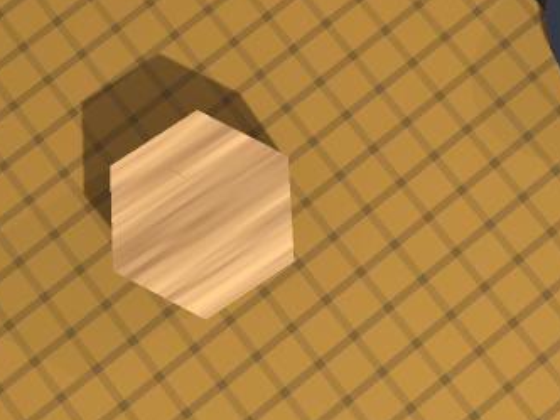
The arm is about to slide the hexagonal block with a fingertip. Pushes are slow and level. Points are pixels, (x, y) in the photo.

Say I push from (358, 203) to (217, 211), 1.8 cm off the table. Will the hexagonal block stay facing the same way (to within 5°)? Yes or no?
Yes
